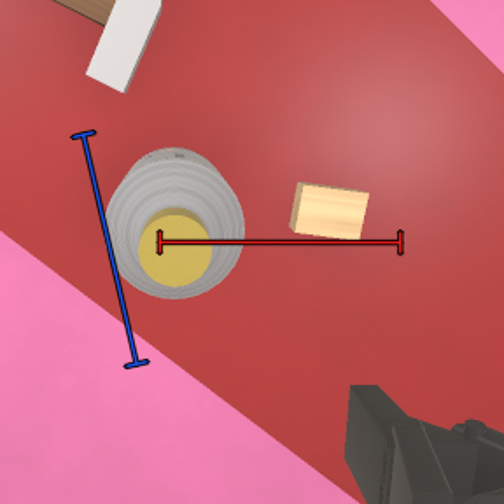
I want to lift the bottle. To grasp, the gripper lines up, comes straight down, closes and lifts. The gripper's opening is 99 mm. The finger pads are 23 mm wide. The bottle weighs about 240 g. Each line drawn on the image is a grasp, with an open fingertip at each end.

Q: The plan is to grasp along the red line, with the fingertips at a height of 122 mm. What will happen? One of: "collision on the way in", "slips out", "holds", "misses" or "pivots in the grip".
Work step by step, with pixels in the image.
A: Open fingertips: [159, 242] and [400, 242]
Way in: a finger hits the bottle at [157, 279].
Answer: collision on the way in
